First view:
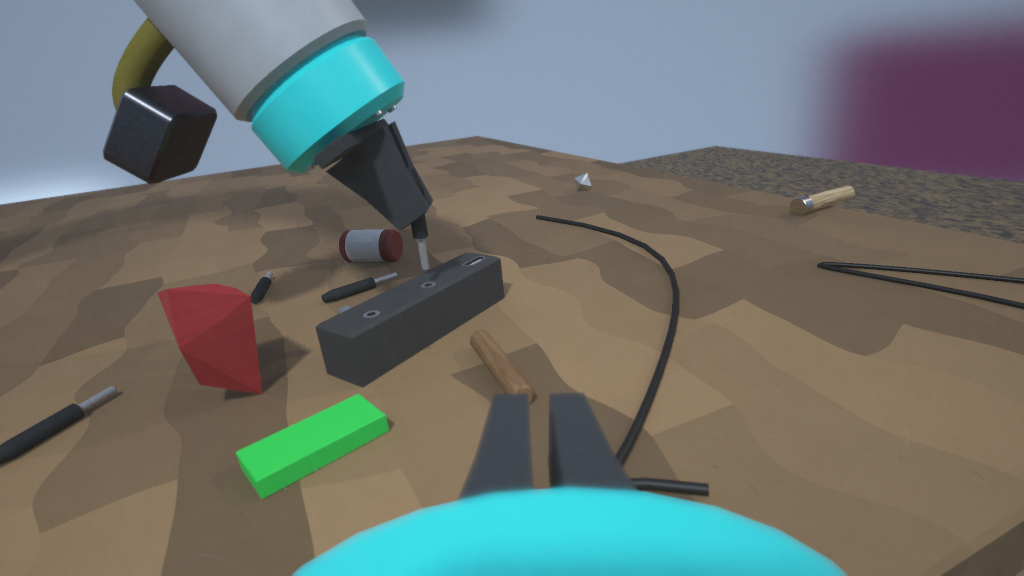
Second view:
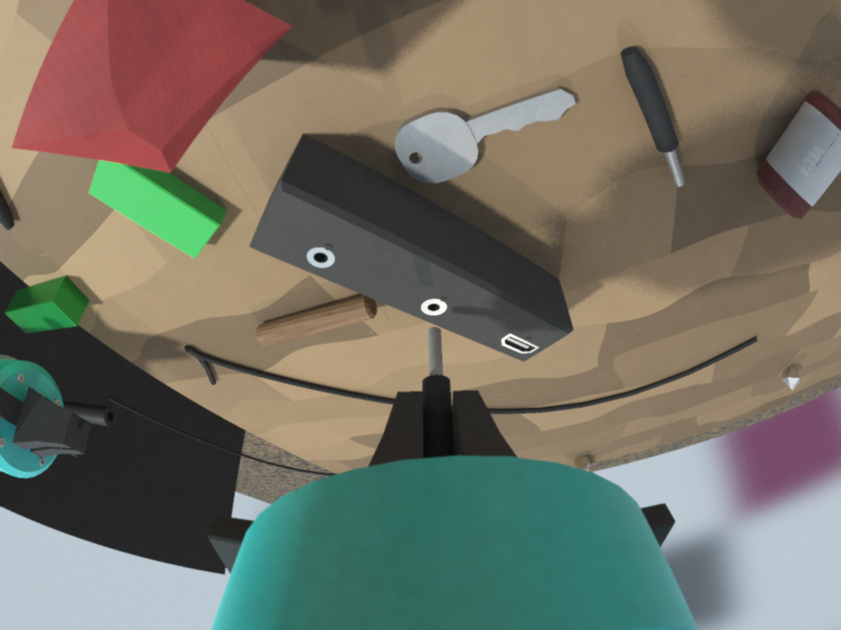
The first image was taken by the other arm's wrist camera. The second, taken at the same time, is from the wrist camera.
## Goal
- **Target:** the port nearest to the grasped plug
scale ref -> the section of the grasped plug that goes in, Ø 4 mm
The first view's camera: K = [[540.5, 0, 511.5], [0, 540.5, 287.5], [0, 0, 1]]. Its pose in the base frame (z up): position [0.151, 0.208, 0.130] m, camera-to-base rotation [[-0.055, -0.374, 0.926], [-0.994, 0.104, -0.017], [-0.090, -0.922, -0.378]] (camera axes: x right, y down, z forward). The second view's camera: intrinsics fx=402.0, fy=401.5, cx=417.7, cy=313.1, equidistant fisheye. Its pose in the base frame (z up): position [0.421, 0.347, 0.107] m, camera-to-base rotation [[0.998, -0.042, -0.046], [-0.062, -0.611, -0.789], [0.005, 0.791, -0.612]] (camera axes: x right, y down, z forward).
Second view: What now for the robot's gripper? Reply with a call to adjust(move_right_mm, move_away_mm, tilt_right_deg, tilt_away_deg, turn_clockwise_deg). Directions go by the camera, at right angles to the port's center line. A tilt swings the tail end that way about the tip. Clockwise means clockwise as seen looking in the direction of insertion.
adjust(0.0, 0.0, 0, 0, 0)

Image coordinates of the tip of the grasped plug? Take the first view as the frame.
x=425, y=269

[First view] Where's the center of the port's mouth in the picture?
x=428, y=284

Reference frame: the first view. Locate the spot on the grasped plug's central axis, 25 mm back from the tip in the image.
x=418, y=223

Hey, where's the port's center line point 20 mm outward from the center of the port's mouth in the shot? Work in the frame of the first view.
x=422, y=249

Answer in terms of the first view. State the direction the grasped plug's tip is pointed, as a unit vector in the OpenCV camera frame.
[0.09, 0.92, 0.38]

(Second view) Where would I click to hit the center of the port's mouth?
x=433, y=307

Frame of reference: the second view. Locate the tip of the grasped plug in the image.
x=434, y=329

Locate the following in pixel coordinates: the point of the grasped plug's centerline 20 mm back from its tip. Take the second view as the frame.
x=436, y=387

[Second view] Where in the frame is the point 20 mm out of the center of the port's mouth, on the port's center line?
x=435, y=361

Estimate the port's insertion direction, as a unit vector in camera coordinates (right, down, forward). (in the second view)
[-0.01, -0.79, 0.61]

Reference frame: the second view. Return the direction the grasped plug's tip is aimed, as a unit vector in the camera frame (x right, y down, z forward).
[-0.01, -0.79, 0.61]

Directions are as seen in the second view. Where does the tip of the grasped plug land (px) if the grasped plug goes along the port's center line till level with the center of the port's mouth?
x=433, y=307

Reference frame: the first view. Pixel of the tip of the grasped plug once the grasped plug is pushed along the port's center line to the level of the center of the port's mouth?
x=428, y=284
